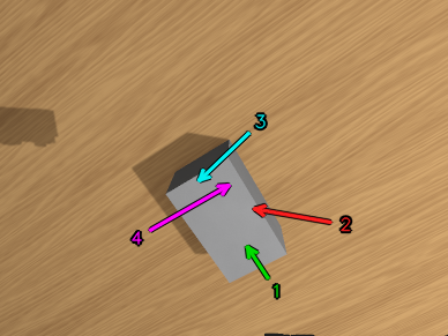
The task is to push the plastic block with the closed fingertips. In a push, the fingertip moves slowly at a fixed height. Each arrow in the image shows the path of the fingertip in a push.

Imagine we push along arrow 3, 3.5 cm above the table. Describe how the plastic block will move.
It slides, and turns counterclockwise by about 25° (seen from above).
